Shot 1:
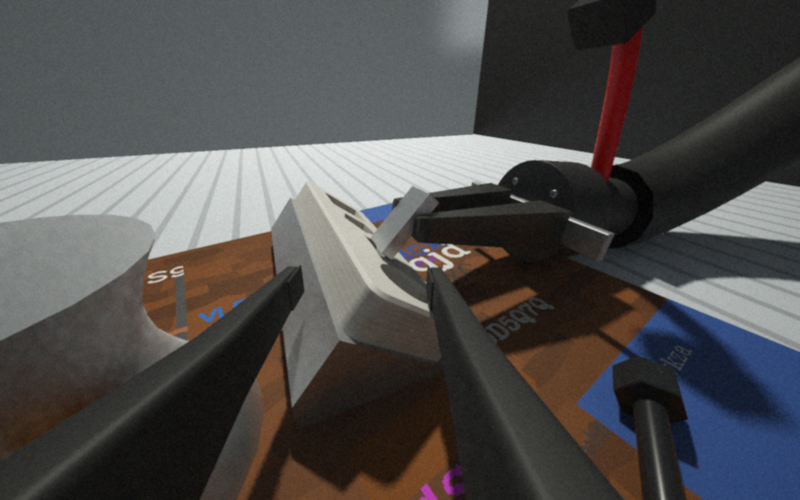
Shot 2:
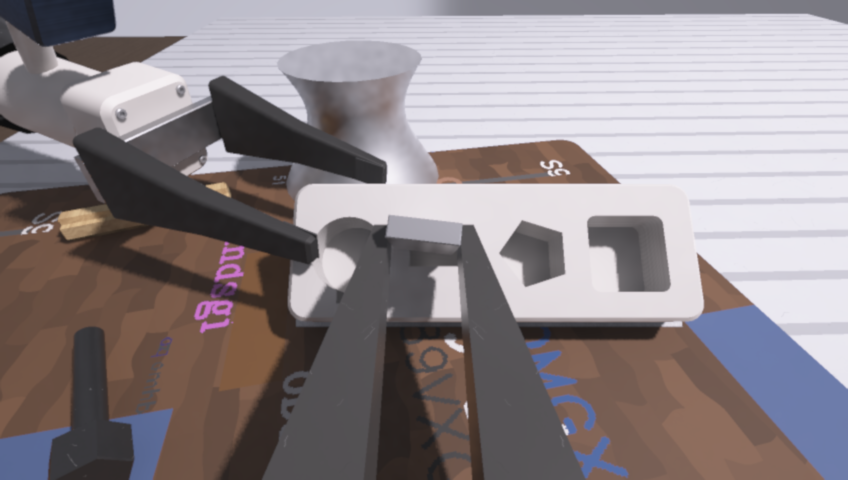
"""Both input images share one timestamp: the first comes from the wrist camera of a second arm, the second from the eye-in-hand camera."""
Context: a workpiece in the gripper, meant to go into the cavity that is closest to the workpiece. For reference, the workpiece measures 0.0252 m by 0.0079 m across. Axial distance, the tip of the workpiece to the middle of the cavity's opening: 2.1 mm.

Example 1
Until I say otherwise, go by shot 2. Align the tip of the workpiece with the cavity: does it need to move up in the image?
No
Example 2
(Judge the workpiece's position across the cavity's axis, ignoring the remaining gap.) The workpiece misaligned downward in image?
No
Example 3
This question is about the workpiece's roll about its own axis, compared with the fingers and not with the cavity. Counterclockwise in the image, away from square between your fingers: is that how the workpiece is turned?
No
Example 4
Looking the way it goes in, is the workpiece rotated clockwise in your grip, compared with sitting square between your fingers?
Yes
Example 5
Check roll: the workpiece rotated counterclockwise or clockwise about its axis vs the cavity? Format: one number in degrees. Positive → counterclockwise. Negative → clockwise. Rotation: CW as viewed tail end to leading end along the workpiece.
-7
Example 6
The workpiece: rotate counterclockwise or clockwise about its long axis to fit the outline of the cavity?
Counterclockwise
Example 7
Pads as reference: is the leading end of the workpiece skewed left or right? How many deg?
0 deg
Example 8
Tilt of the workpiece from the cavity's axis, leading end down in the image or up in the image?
Up
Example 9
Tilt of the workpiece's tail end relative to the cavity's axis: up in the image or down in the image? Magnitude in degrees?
6 deg down
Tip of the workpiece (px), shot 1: (380, 248)
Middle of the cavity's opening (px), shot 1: (379, 248)
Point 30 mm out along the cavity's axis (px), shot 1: (406, 208)
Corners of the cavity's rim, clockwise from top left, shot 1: (364, 235), (378, 242), (395, 262), (380, 255)
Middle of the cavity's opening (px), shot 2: (441, 253)
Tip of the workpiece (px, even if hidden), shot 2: (424, 242)
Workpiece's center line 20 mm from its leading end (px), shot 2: (424, 237)
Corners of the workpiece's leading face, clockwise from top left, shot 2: (397, 231), (452, 238), (450, 254), (395, 247)
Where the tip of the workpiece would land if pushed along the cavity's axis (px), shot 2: (424, 243)
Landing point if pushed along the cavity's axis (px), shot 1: (378, 251)
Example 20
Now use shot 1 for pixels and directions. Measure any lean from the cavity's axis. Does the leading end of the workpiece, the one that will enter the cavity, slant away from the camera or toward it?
toward
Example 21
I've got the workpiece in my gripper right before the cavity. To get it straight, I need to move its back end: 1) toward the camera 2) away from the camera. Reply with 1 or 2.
1
